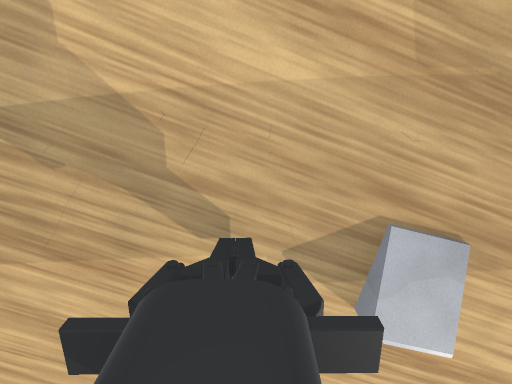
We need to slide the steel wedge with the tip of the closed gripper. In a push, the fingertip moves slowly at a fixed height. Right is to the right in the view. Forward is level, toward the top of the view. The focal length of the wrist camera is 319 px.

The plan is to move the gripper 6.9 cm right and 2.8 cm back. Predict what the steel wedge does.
It slides, and turns counterclockwise by about 20° (seen from above).

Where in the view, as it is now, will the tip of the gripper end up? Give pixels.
[376, 301]

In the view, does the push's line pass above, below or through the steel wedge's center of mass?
Below it
